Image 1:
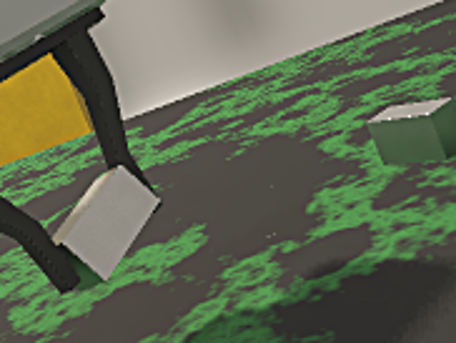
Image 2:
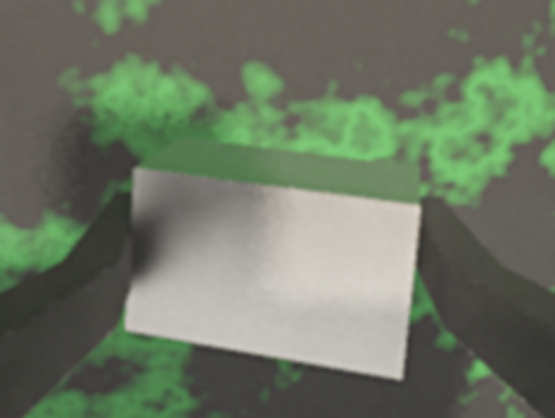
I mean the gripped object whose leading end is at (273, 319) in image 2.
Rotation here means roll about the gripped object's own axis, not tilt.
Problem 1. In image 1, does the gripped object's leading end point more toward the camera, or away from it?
Toward
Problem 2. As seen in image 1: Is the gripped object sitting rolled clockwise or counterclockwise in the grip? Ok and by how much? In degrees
Counterclockwise, 12°
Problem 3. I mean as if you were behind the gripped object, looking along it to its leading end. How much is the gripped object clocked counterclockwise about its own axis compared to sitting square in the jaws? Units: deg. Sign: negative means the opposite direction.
-12
